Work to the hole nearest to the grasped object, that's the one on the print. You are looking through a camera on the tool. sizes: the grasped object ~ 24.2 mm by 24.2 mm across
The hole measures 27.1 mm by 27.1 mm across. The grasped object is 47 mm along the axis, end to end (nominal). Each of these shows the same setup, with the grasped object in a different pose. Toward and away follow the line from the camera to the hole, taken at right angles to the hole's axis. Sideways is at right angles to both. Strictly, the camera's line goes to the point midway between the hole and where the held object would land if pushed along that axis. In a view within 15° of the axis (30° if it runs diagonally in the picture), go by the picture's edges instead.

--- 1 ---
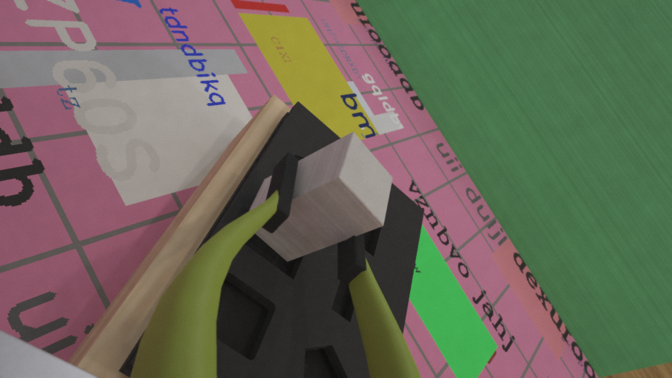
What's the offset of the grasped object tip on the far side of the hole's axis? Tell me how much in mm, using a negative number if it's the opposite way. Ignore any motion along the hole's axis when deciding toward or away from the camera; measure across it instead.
0
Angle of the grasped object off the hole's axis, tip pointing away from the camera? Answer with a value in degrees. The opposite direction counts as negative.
-4.3
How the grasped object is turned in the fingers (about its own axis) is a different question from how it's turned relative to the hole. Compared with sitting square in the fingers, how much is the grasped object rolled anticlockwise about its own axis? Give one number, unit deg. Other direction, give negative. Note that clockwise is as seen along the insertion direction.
0.0
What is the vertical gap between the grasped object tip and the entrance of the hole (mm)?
4 mm

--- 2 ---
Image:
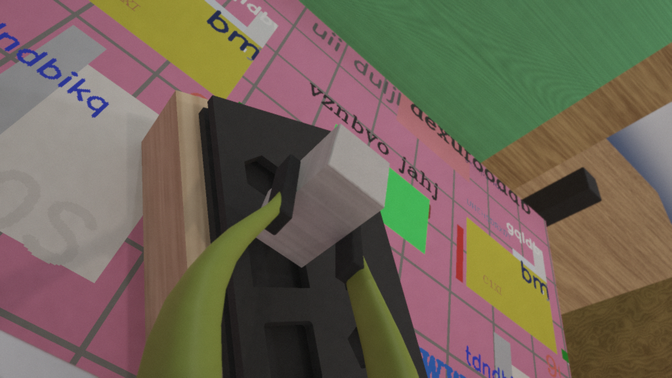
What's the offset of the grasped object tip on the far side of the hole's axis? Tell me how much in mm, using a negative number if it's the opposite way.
0
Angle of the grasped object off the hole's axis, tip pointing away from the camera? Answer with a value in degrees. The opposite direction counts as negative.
-3.5
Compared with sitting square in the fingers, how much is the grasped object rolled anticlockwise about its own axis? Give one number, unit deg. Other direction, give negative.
0.0
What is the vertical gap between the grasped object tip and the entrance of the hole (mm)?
13 mm

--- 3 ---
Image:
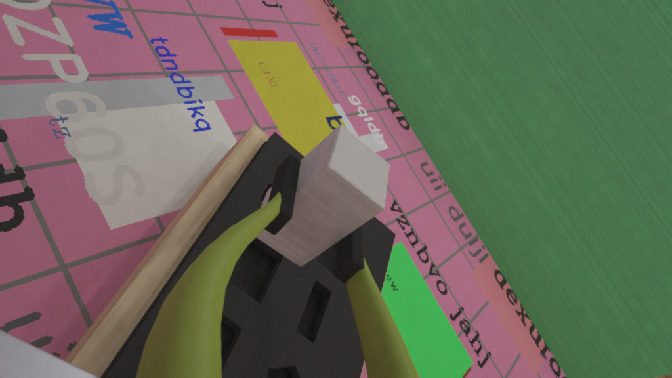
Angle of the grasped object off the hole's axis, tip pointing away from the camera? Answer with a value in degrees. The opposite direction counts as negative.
-3.4
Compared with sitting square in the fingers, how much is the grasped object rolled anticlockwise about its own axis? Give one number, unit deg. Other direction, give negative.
0.4
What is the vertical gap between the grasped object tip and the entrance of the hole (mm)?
29 mm

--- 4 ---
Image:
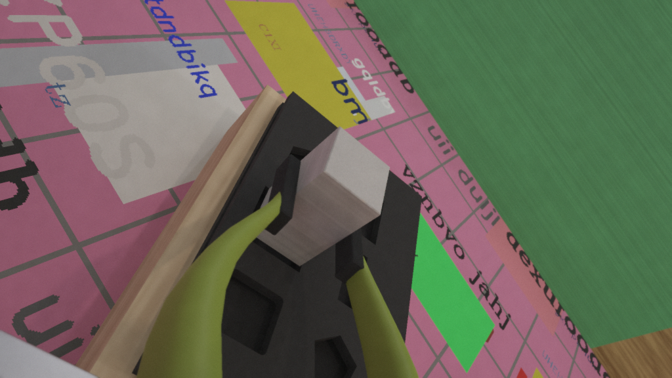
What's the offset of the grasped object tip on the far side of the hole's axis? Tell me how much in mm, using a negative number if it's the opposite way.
0
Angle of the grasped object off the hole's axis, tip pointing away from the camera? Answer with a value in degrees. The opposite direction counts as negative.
0.0
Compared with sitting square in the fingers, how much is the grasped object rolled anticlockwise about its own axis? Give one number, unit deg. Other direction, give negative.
0.0
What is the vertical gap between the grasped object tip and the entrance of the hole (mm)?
1 mm

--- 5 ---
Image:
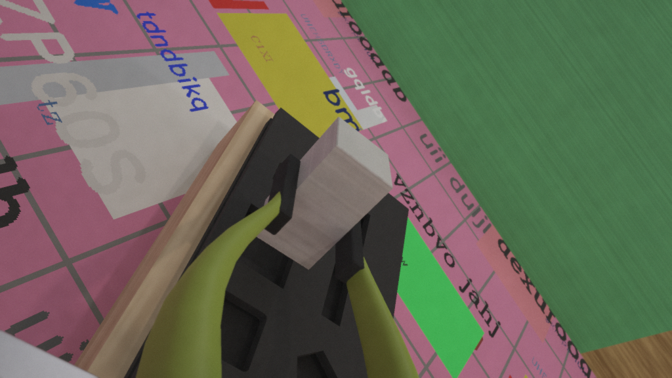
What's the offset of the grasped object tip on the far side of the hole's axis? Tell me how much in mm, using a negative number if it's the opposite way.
-2
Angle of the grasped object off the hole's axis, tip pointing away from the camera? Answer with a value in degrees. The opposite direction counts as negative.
-14.2
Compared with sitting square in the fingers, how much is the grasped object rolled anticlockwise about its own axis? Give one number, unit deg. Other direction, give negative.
-0.3
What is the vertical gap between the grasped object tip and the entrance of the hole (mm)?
15 mm

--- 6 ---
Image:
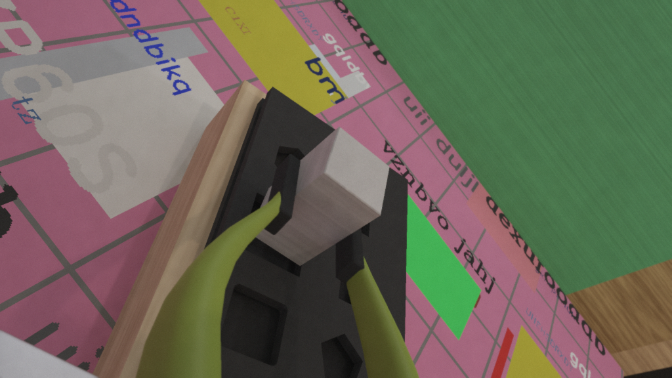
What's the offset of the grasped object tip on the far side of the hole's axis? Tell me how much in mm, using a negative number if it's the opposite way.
2
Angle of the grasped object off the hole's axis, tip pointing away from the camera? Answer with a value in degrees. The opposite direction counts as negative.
0.0
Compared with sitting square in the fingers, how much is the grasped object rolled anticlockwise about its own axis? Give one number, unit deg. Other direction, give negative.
1.0
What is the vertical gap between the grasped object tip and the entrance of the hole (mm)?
3 mm

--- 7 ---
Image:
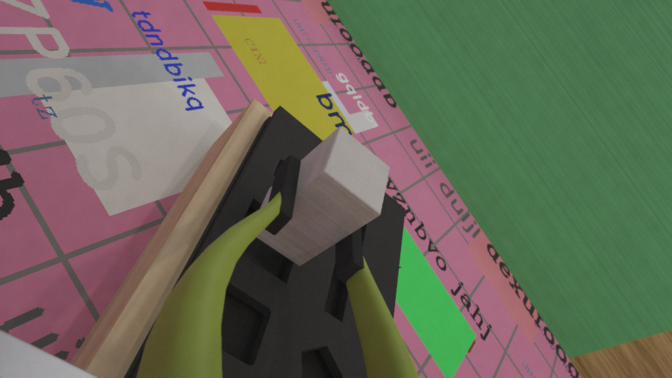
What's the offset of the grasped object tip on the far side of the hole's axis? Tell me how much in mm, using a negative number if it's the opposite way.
2
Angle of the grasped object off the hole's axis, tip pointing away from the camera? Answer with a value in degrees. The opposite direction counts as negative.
2.7
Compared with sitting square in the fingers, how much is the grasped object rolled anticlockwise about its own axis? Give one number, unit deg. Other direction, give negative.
0.0
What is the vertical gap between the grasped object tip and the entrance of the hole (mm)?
9 mm
